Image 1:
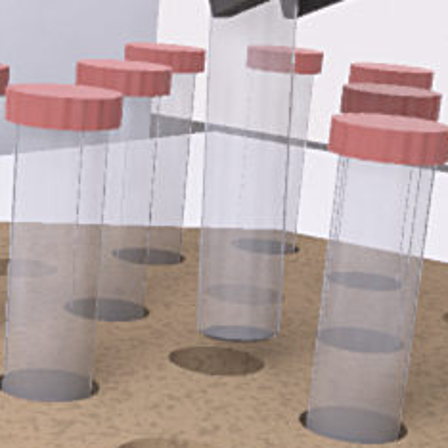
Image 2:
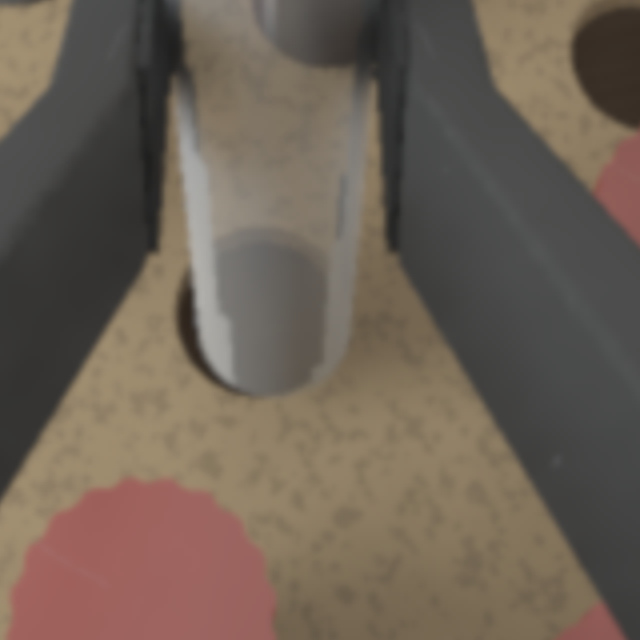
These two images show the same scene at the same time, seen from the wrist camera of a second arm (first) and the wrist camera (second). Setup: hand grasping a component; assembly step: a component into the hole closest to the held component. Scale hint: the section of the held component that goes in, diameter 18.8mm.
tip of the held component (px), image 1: (237, 333)
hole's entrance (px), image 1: (216, 360)
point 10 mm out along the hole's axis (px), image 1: (220, 319)
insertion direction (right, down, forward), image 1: [-0.07, 0.95, 0.29]
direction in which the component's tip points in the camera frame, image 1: [-0.03, 0.97, 0.25]
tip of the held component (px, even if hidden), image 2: (274, 325)
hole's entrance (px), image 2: (260, 309)
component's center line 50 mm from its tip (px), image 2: (273, 155)
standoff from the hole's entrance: 7.2 mm
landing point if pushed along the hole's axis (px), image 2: (274, 340)
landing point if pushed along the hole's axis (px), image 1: (234, 363)
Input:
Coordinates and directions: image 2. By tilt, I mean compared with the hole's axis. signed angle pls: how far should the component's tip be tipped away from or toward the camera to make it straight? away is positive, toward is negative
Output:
+4°
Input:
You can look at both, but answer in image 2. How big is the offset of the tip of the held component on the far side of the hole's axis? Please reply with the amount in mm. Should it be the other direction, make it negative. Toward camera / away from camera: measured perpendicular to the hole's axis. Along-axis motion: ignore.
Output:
-4.0
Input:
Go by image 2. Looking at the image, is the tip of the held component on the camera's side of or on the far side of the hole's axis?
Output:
camera's side
